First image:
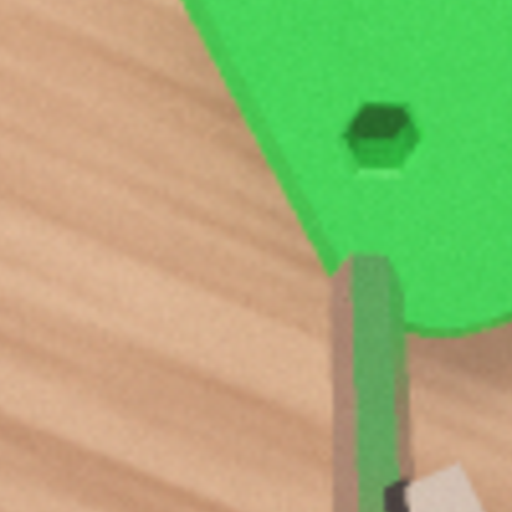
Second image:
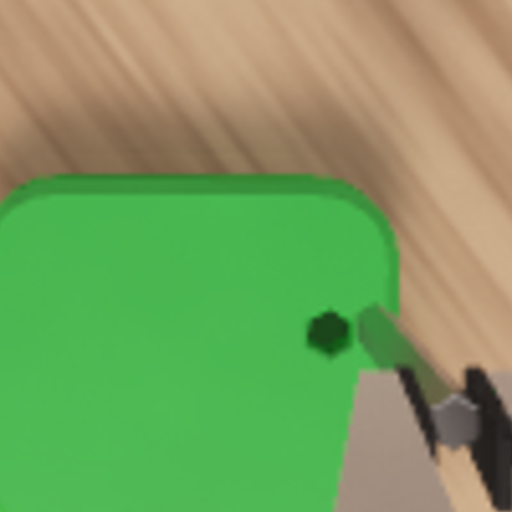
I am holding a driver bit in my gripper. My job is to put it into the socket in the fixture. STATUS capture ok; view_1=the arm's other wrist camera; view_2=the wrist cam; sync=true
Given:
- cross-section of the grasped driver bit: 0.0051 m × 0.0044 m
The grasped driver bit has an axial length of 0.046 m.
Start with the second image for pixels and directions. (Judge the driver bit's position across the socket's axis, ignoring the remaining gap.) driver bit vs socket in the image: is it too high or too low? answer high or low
high

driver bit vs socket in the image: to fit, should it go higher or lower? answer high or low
low

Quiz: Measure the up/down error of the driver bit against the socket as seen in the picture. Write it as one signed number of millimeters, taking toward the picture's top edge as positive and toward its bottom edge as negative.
+3.7 mm

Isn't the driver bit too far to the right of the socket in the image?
Yes

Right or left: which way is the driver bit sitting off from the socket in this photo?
right

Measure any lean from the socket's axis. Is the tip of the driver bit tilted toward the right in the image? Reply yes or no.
no

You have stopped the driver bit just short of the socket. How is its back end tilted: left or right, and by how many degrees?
Right, 2°

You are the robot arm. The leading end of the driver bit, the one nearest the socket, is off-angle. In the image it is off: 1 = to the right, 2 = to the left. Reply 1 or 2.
2
